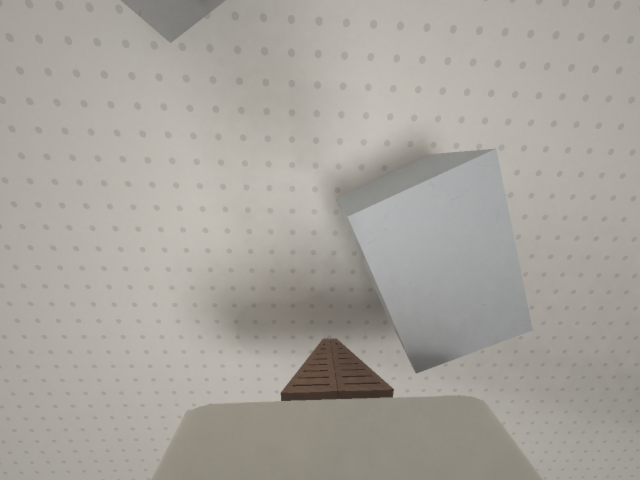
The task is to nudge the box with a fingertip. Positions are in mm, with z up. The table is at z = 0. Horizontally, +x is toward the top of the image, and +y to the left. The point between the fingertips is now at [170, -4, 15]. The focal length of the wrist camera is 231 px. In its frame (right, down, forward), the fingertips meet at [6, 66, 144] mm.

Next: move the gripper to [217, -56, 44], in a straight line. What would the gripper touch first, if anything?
The box
